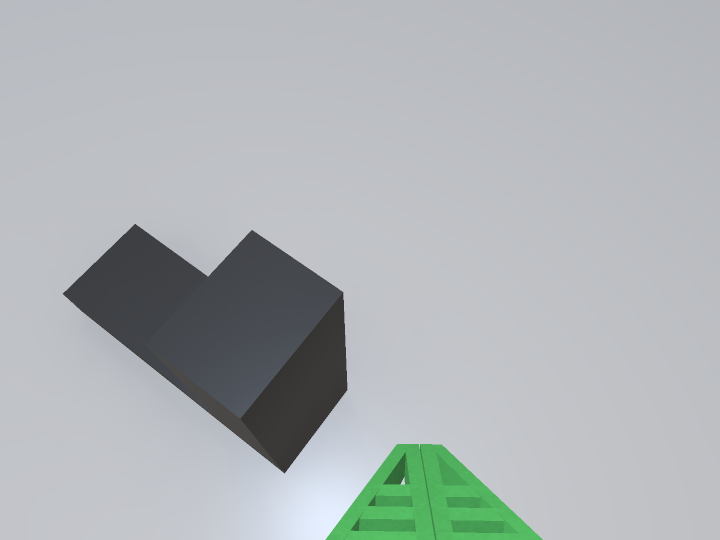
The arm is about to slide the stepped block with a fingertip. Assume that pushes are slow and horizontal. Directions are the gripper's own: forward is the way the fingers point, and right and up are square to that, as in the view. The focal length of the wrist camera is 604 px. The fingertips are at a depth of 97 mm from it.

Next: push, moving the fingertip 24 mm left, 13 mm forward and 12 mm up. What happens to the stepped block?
It slides along with almost no turn.
